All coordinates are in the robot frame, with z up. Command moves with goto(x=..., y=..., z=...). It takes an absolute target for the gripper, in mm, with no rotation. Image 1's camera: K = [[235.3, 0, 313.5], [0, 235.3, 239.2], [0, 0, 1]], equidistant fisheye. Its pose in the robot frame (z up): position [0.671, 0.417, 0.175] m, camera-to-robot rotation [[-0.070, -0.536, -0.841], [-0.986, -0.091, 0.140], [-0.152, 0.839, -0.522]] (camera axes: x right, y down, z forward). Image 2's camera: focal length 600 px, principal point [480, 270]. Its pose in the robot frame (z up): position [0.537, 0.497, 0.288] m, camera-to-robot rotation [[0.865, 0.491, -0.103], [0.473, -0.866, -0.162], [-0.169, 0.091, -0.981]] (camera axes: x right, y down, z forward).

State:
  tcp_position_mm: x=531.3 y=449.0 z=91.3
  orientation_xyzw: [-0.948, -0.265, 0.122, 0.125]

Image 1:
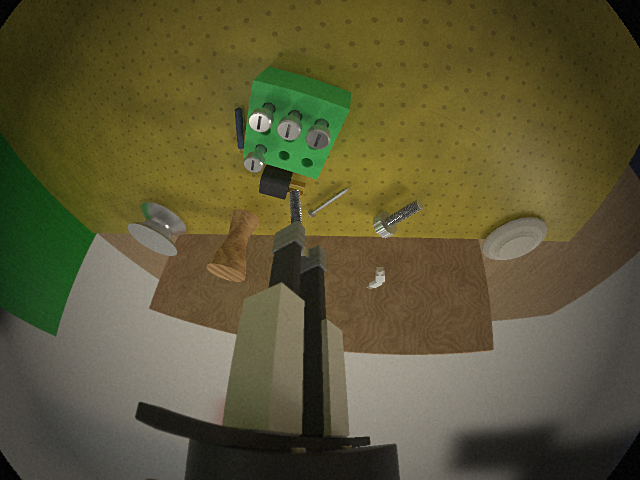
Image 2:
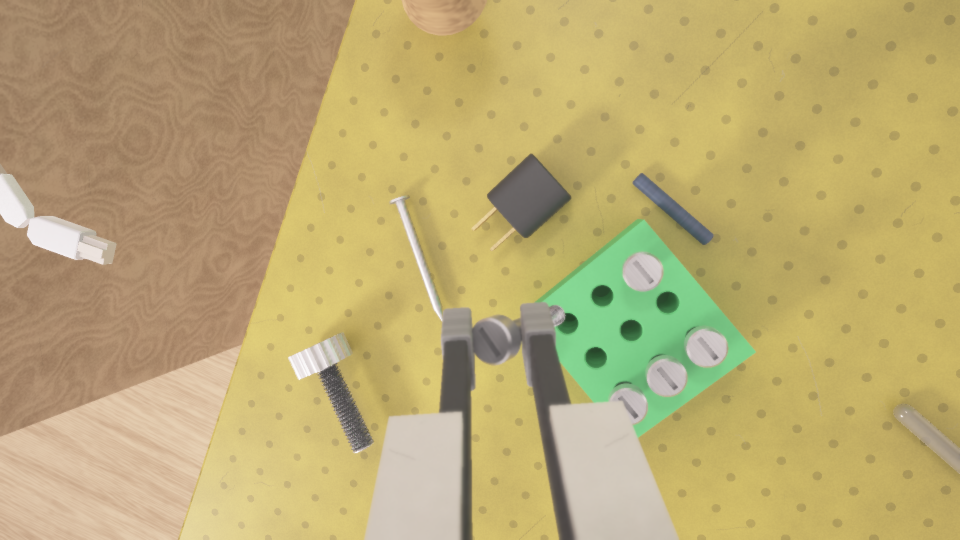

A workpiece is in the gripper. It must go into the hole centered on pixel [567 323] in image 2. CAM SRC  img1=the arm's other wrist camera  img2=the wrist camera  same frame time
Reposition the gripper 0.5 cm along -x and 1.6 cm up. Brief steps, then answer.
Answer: Now at x=531.3 y=449.0 z=91.3
Move by x=-5.0 y=0.0 z=16.0
x: 531.3 - 5.0 = 526.3
y: 449.0 + 0.0 = 449.0
z: 91.3 + 16.0 = 107.3
Answer: goto(x=526.3, y=449.0, z=107.3)
